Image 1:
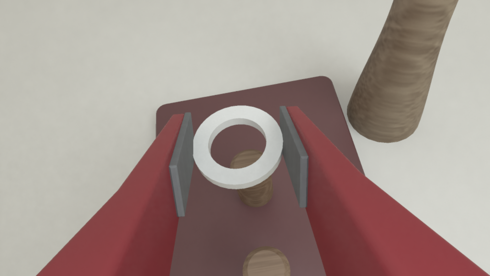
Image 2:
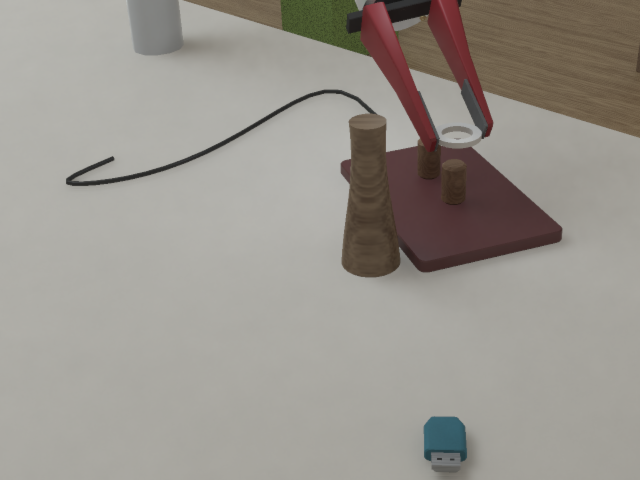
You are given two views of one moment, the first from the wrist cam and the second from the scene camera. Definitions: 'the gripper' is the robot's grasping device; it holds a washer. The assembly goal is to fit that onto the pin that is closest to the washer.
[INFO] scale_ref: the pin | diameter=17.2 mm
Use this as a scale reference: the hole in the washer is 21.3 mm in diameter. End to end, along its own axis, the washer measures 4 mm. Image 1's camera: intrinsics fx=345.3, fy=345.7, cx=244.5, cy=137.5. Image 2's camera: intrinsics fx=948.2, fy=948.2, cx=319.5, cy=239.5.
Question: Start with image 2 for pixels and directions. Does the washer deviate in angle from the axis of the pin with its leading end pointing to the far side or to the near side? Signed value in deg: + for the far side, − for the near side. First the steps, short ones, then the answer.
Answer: Leading end at (457, 138)
10 mm back along its center line: (457, 124)
If it were straight, that would be at (457, 124)
The difference has a component of 0.0 px to the near side
At about 0.61 px/mm, that's 0.0 / 0.61 = 0.0 mm
Its top leans asin(0.0 / 10) = 0° that way
Final answer: 0
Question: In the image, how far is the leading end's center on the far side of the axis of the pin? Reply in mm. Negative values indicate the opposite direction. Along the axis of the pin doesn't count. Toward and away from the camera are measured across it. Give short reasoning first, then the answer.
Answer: Image 2: leading end at (457, 138), pin at (454, 163)
Image 1: leading end at (238, 148), pin at (249, 164)
Let g be the gap along the axis, d the offset away from image 2's camera, and s the offset to the right in image 2
s ≈ 1.4 mm
In image 2 it looks 17.2 mm out along the axis: 0.89 g + 0.45 d = 17.2
In image 1 it looks 6.9 mm out along the axis: 0.47 g - 0.76 d + 0.45 s = 6.9
Solving: g = 17.9 mm, d = 2.8 mm
Final answer: 2.8
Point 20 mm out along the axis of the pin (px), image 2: (455, 136)
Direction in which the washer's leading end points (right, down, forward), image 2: [0.05, 0.85, 0.52]
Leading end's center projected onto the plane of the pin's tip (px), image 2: (456, 161)
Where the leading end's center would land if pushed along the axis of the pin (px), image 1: (244, 169)
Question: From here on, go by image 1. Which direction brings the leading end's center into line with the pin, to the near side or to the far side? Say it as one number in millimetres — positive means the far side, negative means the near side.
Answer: 1.6
